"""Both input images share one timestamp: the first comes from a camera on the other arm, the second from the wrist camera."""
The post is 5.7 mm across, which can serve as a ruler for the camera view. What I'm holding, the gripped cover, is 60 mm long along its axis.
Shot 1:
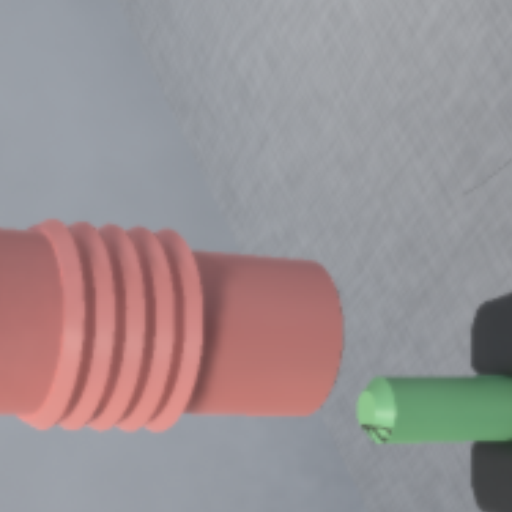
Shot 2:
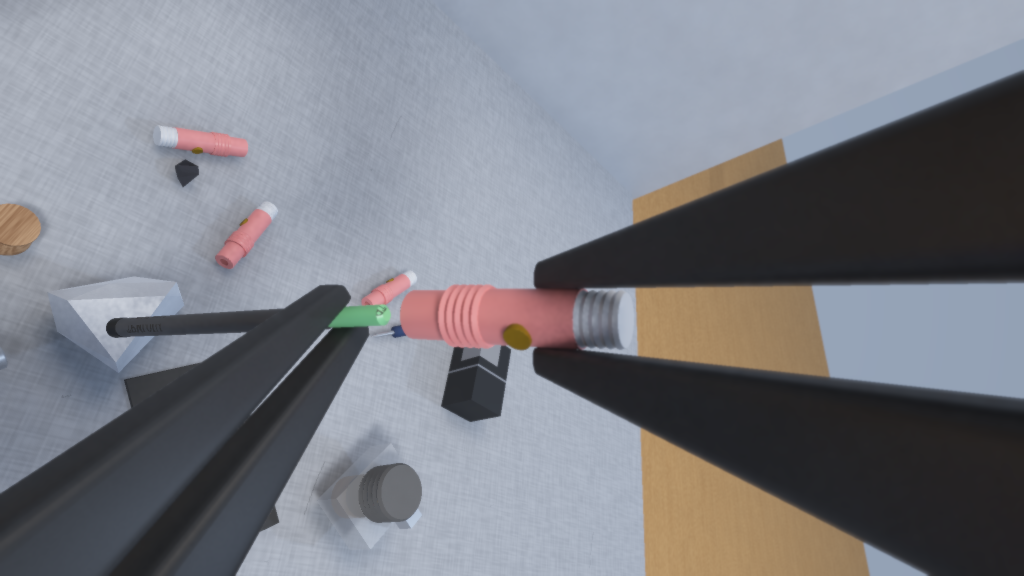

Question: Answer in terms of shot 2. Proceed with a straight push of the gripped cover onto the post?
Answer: No. Swing the gripped cover's tail end 3.5 degrees toward the top of the picture, pivoting on its leading end. Shift the gripped cover 9.4 mm nearer to the camera. Then push it straight on.
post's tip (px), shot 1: [366, 410]
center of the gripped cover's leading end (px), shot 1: [306, 338]
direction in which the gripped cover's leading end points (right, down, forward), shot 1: [0.84, 0.04, 0.54]
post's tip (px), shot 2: [386, 314]
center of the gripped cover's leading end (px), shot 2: [414, 314]
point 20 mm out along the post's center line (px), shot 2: [450, 311]
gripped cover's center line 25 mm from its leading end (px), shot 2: [493, 316]
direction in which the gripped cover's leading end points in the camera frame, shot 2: [-0.89, 0.00, 0.46]
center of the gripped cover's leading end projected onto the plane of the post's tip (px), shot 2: [408, 314]
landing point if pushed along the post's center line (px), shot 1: [327, 338]
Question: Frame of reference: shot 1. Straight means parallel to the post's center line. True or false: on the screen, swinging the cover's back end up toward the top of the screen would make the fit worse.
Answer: True
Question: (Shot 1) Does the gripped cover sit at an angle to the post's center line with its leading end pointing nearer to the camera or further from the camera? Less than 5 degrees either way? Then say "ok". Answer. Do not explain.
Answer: ok
